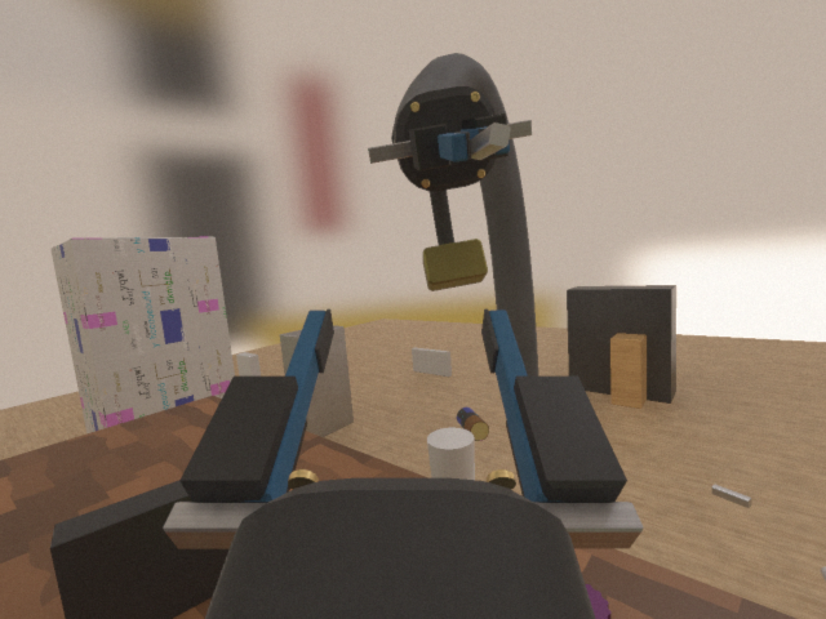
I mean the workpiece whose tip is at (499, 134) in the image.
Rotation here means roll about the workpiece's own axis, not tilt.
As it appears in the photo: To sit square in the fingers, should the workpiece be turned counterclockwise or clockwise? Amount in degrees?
counterclockwise, 18°

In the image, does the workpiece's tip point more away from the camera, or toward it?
toward
